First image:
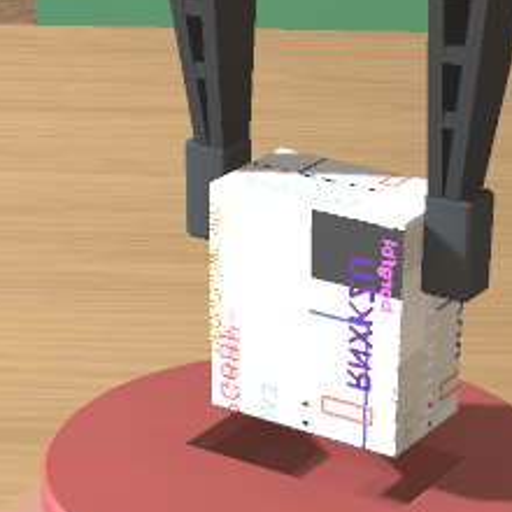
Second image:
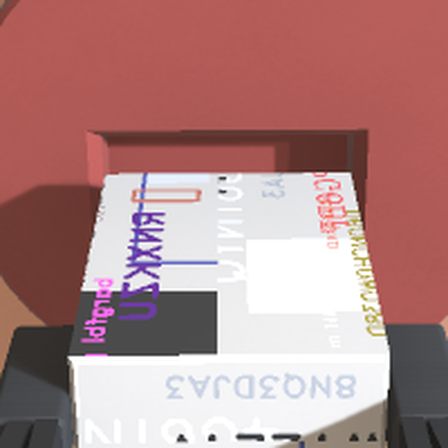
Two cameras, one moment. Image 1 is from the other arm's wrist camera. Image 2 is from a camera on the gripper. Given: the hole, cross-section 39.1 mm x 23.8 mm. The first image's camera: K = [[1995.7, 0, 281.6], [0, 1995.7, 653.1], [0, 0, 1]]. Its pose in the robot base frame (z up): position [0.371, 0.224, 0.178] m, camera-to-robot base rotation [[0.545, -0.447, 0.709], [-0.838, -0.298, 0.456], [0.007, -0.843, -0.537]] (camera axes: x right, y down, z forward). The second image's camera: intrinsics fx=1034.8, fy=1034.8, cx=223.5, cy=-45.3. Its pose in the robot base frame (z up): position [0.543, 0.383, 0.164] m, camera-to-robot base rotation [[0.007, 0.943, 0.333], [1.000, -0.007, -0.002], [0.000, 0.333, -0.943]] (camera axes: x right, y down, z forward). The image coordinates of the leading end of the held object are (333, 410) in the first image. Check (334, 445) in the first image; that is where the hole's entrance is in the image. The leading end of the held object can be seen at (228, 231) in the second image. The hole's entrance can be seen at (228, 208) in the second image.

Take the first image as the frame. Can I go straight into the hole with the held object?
Yes. It's lined up and straight, so push it straight in.

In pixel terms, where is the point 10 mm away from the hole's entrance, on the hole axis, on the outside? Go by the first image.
(335, 391)

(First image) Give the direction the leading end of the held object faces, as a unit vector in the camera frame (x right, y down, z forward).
[-0.01, 0.84, 0.54]

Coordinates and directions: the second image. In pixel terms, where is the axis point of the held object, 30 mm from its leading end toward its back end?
(229, 373)

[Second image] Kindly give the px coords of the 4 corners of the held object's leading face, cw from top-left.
(110, 175), (345, 174), (341, 284), (115, 286)

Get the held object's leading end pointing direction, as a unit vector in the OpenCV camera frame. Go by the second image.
[0.00, -0.33, 0.94]

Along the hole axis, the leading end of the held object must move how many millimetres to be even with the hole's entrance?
6.7 mm

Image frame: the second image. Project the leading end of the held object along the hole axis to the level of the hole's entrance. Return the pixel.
(228, 206)

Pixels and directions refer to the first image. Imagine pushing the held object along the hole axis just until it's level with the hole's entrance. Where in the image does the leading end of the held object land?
(333, 446)
